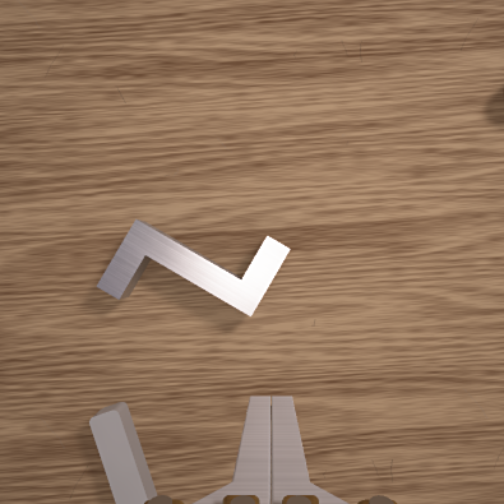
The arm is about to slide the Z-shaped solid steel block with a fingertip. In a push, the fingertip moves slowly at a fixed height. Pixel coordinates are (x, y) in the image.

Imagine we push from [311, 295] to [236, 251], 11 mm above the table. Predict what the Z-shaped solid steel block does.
It slides, and turns counterclockwise by about 15° (seen from above).
